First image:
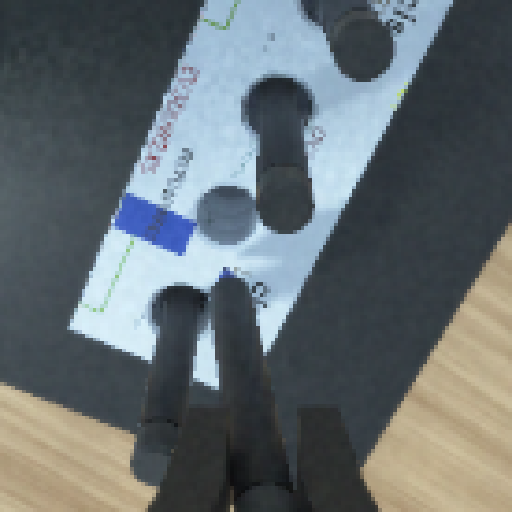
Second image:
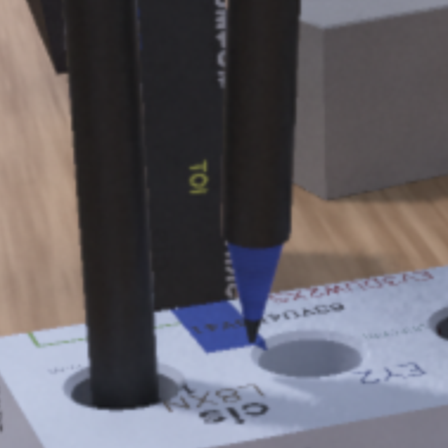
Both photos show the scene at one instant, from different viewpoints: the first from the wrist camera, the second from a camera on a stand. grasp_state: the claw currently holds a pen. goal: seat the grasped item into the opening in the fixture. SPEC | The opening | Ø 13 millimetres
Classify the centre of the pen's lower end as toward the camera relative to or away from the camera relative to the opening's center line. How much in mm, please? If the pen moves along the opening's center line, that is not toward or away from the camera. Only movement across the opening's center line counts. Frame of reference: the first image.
Away, 9.4 mm
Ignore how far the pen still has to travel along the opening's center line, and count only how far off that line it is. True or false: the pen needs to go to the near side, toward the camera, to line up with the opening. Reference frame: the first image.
True
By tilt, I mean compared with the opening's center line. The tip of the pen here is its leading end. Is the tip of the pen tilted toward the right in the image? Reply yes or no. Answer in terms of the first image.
no
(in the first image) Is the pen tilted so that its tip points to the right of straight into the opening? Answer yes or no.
no
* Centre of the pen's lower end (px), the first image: (225, 268)
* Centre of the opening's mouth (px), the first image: (227, 216)
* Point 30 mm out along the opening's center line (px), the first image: (222, 273)
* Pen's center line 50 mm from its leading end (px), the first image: (245, 388)
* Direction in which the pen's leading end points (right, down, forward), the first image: [-0.10, -0.43, 0.90]
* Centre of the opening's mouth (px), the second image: (310, 353)
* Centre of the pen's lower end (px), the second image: (251, 341)
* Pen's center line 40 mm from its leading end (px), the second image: (263, 15)
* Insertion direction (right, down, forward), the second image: [0.03, 0.89, 0.45]
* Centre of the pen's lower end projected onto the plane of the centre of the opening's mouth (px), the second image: (253, 375)
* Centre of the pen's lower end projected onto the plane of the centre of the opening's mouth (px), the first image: (226, 260)
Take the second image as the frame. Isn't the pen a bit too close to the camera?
Yes
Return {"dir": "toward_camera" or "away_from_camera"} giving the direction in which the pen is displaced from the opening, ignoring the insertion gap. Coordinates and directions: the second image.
{"dir": "toward_camera"}
